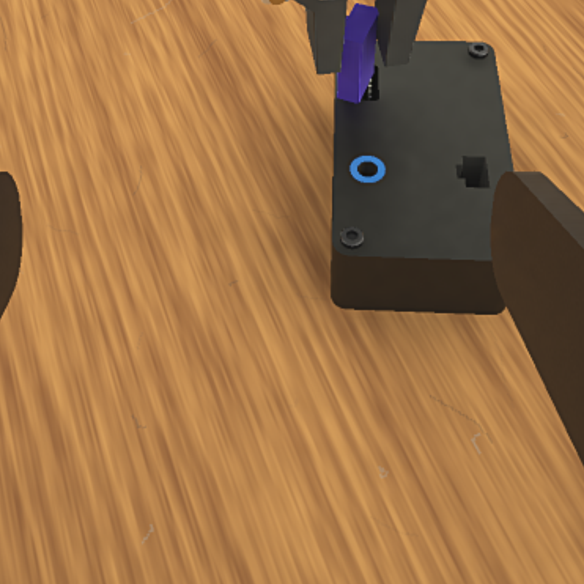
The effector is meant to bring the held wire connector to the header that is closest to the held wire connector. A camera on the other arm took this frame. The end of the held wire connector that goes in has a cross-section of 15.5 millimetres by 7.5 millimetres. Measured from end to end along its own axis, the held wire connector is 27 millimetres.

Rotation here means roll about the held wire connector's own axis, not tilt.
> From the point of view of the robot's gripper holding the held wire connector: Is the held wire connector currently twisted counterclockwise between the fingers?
no

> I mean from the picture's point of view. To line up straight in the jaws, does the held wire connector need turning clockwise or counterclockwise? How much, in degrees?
31 degrees counterclockwise

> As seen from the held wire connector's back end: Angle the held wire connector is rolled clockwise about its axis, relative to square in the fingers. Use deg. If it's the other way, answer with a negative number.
31
